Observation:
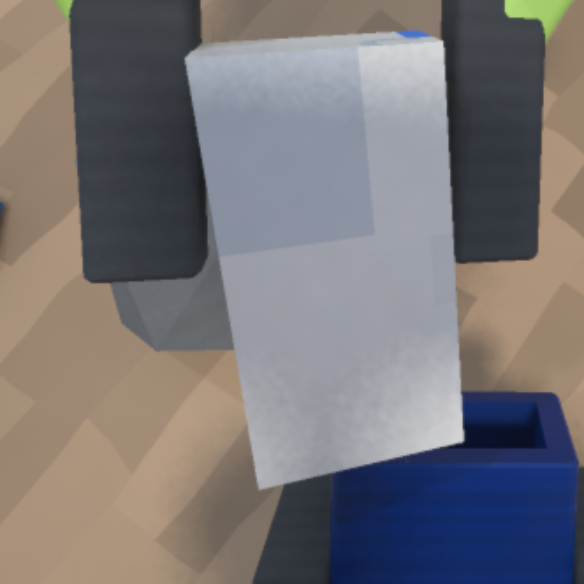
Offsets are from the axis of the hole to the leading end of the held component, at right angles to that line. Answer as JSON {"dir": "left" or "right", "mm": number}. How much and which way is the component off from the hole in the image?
{"dir": "left", "mm": 11.7}
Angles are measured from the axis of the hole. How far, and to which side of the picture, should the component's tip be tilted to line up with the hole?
4.3° to the left
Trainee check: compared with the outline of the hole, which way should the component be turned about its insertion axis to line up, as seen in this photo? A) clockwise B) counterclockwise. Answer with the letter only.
A
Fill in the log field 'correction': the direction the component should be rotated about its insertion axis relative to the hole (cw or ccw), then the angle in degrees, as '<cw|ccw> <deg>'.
cw 14.9
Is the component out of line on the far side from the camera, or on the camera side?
On the camera side, 12.9 mm.
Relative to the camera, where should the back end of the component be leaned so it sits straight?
Away from the camera
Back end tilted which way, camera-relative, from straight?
Toward the camera.
